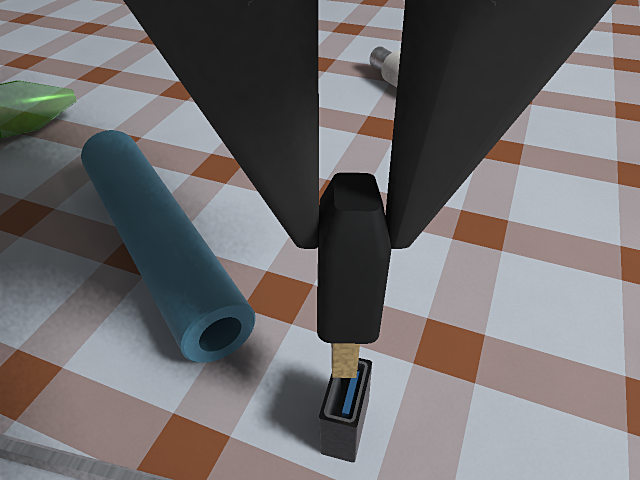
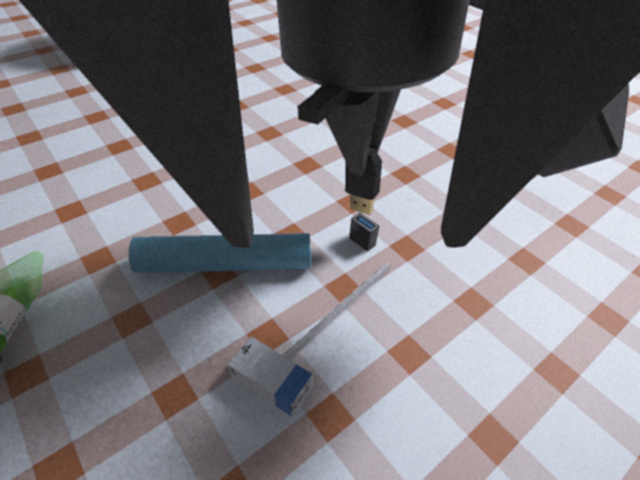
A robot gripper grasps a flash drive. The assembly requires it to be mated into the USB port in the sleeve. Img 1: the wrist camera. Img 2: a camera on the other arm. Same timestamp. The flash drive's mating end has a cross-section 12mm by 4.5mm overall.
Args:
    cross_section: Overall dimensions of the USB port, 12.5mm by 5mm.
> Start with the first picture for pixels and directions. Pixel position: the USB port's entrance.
(346, 388)
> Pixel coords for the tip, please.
(343, 352)
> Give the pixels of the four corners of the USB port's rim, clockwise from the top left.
(341, 359), (365, 364), (351, 420), (326, 413)
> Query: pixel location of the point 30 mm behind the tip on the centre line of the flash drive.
(352, 227)
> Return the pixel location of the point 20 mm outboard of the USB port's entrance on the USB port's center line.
(348, 327)
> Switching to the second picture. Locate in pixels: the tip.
(361, 210)
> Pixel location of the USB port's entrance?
(365, 222)
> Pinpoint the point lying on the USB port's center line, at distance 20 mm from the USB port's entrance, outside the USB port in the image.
(369, 194)
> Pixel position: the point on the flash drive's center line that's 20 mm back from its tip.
(362, 178)
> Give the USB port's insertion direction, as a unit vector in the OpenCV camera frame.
[-0.03, 0.68, 0.73]
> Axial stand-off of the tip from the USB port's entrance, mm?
8 mm
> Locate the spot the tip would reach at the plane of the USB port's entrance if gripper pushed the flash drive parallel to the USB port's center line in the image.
(359, 221)
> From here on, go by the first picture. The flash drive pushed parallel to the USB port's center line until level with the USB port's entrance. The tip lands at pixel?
(342, 375)
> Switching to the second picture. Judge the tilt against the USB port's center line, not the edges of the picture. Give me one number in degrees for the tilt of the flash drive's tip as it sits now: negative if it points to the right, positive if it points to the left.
-4°
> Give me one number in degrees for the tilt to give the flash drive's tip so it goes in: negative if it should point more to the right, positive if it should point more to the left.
+4°
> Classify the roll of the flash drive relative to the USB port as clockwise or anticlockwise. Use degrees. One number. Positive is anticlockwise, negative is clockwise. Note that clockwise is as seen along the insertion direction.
16
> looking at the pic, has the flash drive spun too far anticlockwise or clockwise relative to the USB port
anticlockwise
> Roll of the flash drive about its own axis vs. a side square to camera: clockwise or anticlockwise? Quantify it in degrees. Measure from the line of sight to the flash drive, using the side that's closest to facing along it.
Clockwise, 24°
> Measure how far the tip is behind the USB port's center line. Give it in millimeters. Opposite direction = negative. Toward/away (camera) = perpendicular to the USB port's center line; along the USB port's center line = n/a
0
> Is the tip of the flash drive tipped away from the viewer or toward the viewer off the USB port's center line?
Toward
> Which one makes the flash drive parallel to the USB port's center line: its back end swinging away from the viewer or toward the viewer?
Toward
